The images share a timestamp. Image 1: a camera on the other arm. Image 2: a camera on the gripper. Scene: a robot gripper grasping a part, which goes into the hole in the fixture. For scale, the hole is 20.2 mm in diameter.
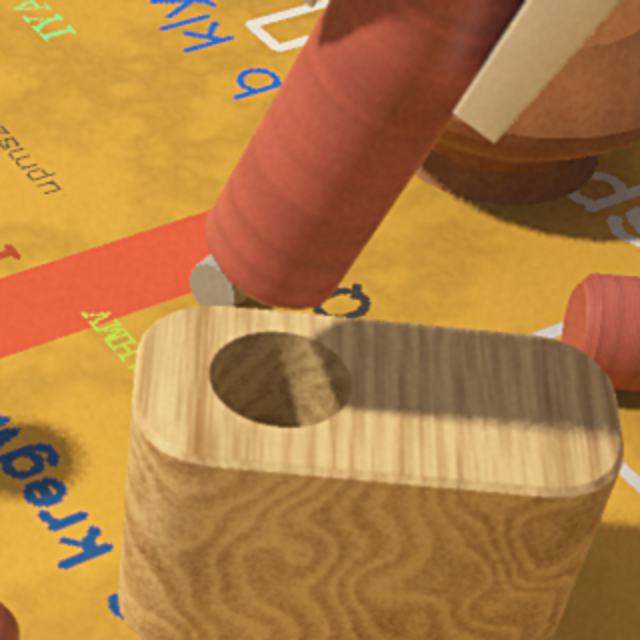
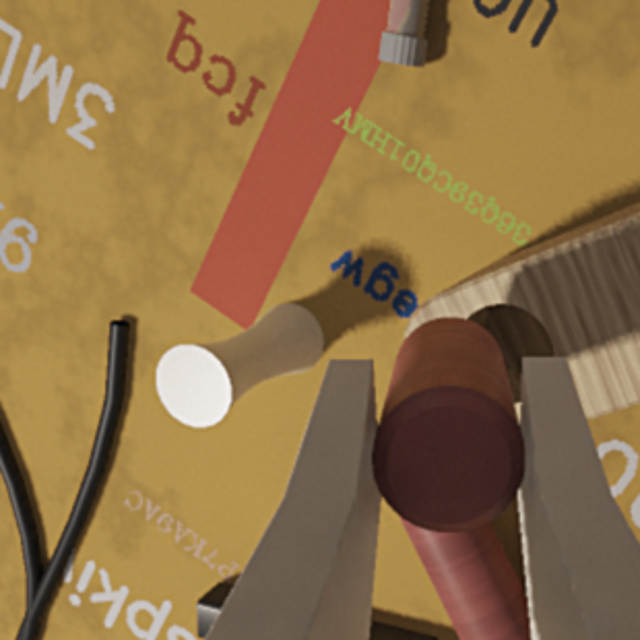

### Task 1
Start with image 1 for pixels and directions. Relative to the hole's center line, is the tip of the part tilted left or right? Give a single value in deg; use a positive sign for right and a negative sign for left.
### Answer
-19

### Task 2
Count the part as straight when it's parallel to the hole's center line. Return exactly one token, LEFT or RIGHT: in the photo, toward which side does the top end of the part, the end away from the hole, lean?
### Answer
RIGHT

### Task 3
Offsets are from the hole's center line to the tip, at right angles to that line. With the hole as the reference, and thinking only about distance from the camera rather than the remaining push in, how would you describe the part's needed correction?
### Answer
Closer to the camera

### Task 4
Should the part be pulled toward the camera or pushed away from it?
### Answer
pulled

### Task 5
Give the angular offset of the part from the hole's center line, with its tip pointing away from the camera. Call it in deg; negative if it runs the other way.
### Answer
3

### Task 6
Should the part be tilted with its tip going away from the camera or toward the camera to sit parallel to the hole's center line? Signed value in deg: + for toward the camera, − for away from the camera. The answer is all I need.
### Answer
3
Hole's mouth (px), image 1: (280,378)
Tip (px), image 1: (265,263)
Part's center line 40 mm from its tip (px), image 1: (418,16)
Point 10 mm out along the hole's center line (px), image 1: (290,321)
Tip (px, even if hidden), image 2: (449,368)
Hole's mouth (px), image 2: (503,354)
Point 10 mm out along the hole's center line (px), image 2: (488,368)
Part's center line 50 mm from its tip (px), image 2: (449,453)
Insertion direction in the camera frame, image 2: [0.30, -0.27, 0.92]
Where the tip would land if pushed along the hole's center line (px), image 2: (477,345)
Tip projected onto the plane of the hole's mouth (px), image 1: (251,359)
